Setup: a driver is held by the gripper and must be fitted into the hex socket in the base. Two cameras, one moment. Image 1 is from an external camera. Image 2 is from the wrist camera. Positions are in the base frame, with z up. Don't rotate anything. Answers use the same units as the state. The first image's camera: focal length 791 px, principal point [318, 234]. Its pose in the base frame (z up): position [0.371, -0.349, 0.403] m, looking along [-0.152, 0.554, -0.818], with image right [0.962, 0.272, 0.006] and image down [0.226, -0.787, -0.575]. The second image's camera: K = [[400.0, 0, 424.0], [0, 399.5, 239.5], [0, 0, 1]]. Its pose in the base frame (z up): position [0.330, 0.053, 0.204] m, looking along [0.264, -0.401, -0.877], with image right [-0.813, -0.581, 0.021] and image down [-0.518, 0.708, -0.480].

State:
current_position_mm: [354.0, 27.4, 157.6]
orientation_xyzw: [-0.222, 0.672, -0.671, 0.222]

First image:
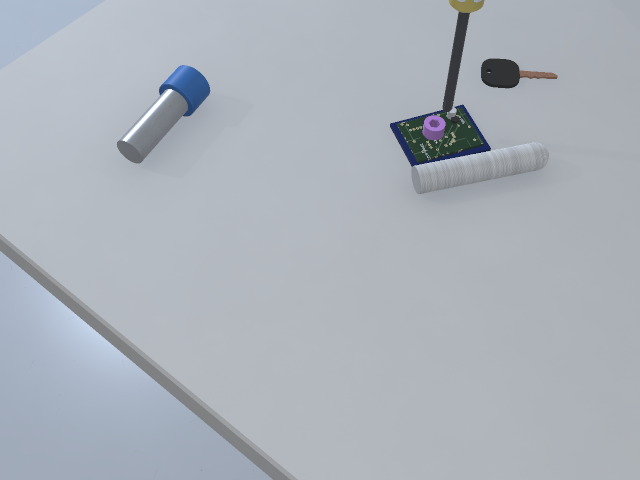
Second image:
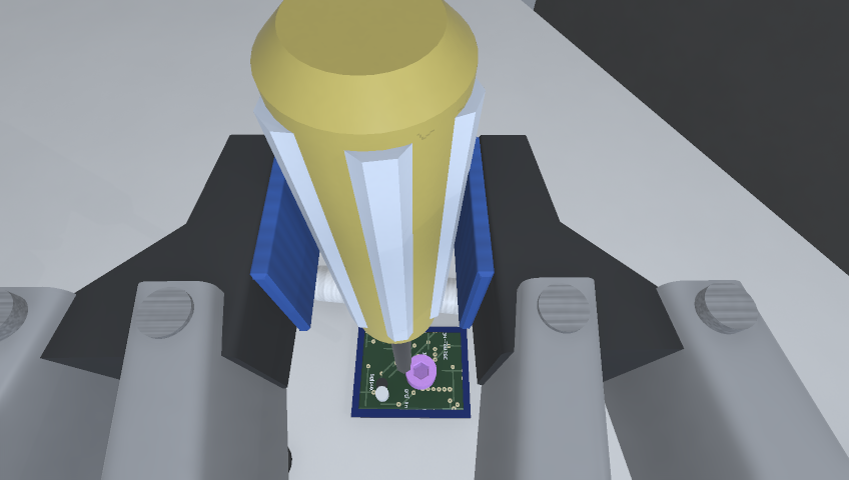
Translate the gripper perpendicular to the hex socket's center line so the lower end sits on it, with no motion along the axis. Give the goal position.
[348.0, 22.7, 157.6]
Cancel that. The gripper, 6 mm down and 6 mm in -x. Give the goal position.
[348.0, 27.4, 151.6]
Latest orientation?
[-0.222, 0.672, -0.671, 0.222]
